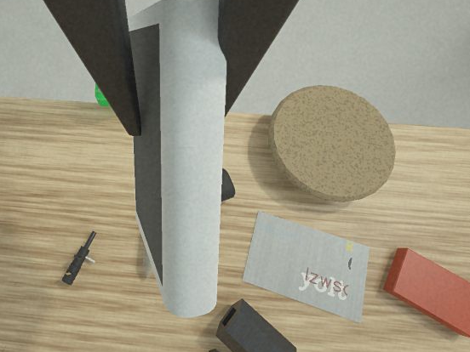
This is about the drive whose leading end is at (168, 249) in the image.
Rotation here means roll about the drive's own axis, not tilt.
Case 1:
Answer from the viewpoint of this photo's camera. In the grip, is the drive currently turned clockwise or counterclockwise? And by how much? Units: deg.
counterclockwise, 16°

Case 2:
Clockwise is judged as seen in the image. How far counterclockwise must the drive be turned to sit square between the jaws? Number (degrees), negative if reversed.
-16

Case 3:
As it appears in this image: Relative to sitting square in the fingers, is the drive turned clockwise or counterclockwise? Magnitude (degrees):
counterclockwise, 16°

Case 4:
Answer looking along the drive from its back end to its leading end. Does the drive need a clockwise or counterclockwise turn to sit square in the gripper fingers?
clockwise
